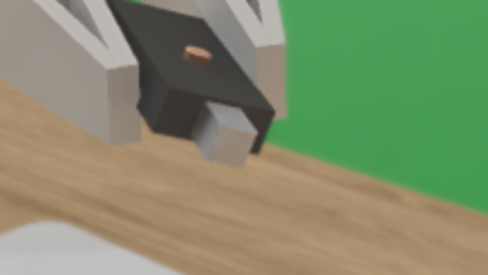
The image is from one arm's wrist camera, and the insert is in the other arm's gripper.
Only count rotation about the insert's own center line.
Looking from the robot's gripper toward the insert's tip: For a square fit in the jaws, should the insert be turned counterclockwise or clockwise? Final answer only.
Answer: clockwise
